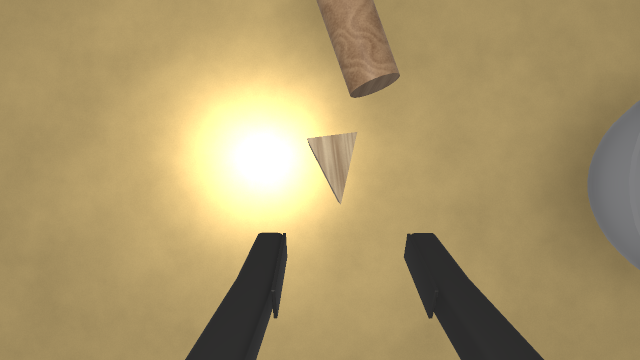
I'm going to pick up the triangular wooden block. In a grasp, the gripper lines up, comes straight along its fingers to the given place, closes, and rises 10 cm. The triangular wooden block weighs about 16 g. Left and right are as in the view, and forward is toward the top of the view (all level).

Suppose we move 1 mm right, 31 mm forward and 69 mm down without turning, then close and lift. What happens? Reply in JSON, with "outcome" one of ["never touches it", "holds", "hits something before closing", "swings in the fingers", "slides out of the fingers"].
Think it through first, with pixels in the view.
Open fingertips: (301, 172) and (373, 172)
Their height above the table: 37 mm
Way in: clear.
The fingers overlap it by 1 mm from their tips.
They meet a corner or a slope.
That's too steep for friction to hold.
Answer: {"outcome": "slides out of the fingers"}

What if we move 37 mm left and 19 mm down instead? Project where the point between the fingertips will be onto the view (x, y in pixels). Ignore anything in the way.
(260, 236)

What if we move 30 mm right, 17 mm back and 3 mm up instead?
(427, 292)

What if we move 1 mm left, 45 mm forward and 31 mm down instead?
(339, 141)

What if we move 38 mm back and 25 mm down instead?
(341, 313)
